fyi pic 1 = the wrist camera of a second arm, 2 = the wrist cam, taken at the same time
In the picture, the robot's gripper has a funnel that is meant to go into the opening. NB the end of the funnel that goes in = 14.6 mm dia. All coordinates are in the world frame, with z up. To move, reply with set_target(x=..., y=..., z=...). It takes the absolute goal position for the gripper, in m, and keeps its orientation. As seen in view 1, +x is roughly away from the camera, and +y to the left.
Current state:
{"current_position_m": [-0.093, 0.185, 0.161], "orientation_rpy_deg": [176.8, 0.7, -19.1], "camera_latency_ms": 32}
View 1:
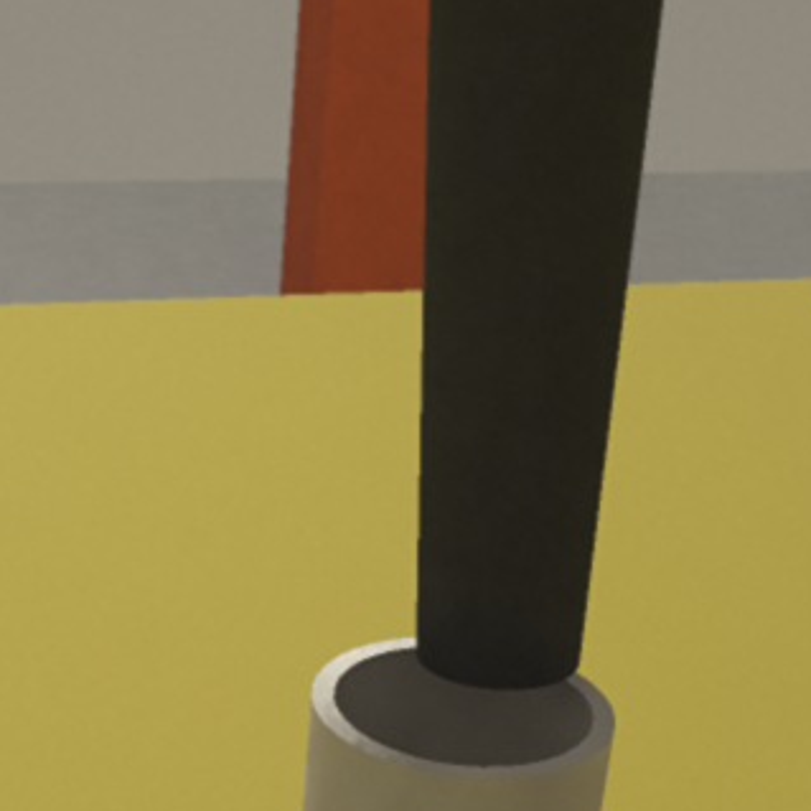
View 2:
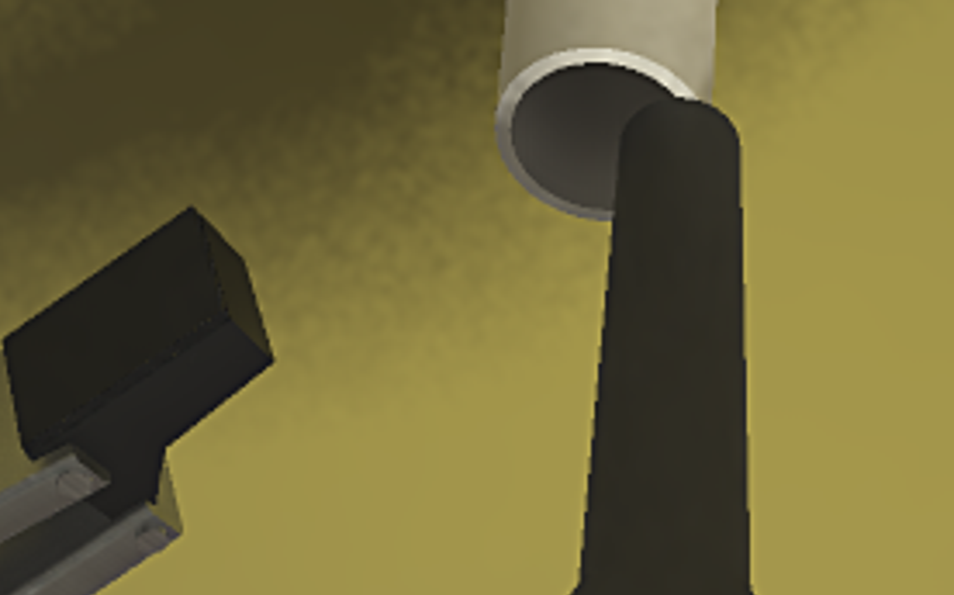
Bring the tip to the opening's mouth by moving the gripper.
set_target(x=-0.100, y=0.188, z=0.161)
